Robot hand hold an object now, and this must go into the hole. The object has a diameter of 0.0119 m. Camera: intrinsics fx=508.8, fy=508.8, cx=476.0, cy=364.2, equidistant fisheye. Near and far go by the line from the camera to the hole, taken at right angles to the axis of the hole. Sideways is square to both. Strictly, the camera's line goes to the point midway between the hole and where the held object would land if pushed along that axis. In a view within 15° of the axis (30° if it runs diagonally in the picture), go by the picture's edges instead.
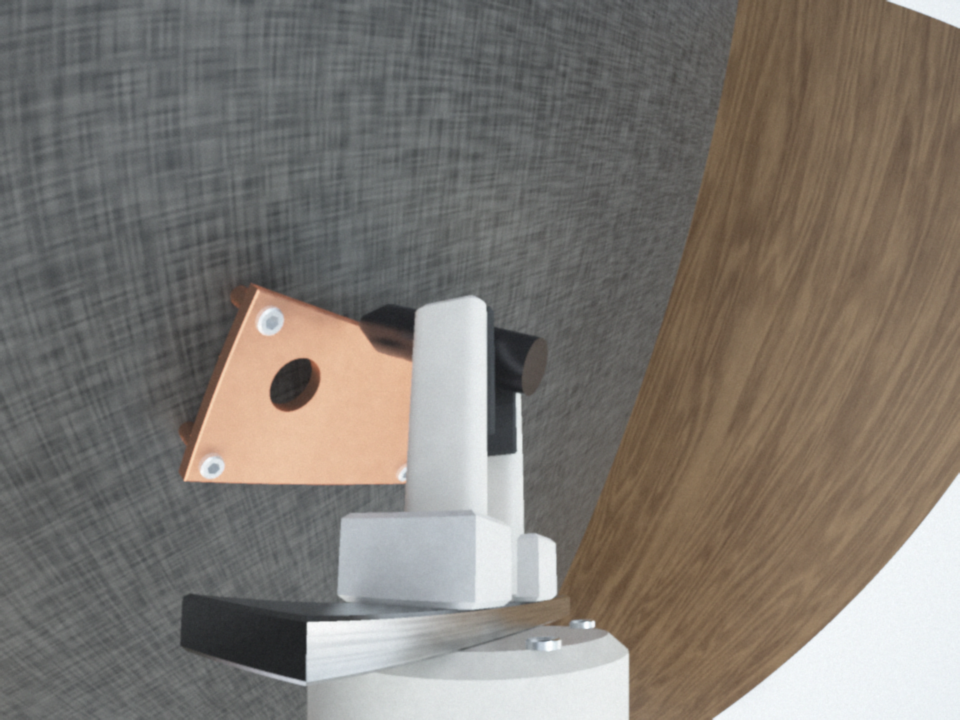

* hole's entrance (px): (295, 385)
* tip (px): (365, 323)
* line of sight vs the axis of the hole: 43.8°
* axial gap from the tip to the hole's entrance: 4.5 mm
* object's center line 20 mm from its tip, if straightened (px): (420, 358)
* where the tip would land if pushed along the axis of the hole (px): (354, 316)

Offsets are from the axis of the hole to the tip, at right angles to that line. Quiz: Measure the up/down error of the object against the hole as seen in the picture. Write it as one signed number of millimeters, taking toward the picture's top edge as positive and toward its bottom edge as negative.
+22.3 mm

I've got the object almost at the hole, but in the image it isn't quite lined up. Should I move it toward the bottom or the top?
bottom

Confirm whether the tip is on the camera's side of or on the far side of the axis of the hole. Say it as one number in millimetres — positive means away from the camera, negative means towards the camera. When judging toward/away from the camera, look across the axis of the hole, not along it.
1.9

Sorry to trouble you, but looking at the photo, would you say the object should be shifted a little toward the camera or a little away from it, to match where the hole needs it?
toward

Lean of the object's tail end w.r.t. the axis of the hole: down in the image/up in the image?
up

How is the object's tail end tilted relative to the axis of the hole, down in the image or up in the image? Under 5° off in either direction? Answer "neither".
up
